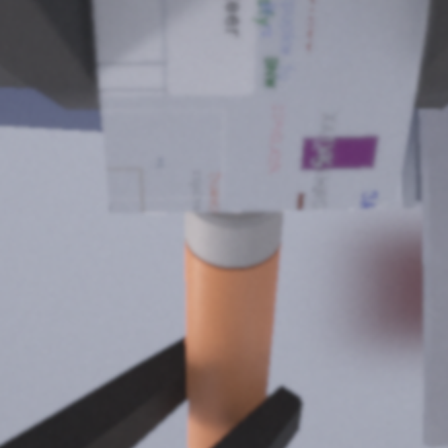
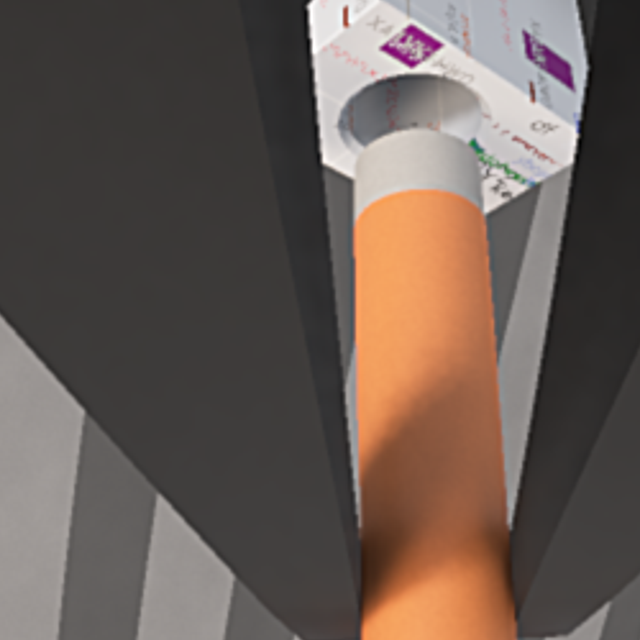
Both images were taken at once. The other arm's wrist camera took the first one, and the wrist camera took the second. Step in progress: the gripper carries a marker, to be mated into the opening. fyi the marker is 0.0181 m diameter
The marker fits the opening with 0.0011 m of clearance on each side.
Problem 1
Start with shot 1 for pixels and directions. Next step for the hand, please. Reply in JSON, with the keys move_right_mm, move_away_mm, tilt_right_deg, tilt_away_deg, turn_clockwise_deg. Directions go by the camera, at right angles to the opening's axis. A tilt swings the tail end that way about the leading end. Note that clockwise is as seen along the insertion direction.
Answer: {"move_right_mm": 0.3, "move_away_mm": 0.4, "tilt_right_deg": 0, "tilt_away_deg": 0, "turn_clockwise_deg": 0}
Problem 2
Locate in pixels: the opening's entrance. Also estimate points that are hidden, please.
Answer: [238, 153]
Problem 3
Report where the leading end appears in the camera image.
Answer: [235, 190]
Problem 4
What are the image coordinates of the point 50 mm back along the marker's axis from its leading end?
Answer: [228, 363]
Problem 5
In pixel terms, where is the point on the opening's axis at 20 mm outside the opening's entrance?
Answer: [235, 236]
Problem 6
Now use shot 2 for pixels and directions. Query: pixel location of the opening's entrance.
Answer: [415, 124]
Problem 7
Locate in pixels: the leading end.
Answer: [417, 164]
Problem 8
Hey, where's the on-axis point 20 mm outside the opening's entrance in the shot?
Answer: [420, 232]
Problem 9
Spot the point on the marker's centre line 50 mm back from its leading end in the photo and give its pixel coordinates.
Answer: [432, 483]
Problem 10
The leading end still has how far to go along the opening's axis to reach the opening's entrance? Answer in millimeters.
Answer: 8 mm
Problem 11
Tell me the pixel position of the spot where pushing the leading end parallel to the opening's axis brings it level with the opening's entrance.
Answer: [415, 122]
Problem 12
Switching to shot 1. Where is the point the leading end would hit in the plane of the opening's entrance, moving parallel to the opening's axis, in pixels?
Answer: [236, 154]
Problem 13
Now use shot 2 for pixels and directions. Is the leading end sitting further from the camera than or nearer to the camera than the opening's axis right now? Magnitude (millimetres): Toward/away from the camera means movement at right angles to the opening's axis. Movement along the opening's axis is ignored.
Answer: 0 mm
